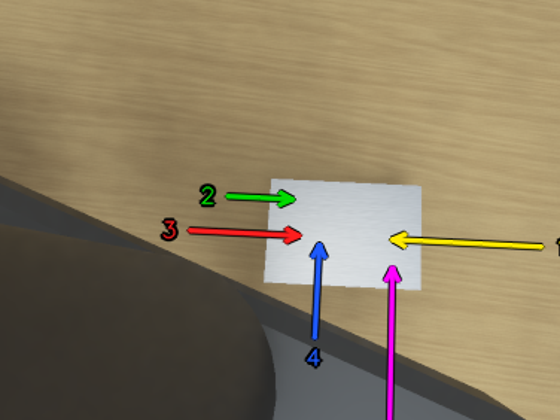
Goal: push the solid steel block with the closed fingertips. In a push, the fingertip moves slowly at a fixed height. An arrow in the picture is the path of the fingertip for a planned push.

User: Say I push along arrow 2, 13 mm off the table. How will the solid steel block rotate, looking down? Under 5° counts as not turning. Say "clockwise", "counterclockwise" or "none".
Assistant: clockwise
